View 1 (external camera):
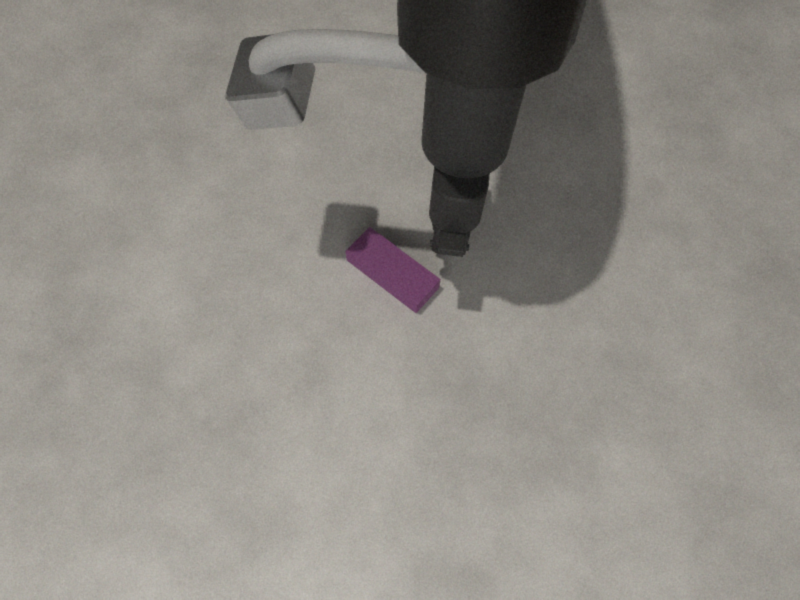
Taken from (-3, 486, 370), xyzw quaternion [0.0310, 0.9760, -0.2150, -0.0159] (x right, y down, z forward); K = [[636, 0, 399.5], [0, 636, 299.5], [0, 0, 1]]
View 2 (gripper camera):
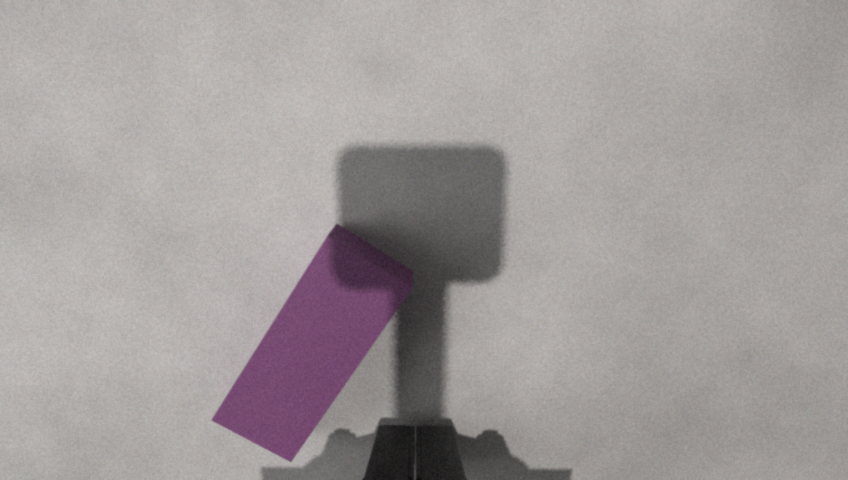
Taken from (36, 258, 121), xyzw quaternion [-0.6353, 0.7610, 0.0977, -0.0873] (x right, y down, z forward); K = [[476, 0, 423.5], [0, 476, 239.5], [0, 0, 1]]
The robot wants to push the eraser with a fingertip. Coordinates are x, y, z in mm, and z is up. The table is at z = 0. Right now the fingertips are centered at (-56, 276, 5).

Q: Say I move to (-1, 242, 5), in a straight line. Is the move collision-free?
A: Yes.

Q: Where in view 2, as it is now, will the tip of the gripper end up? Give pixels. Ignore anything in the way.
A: (508, 249)

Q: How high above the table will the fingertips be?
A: 5 mm
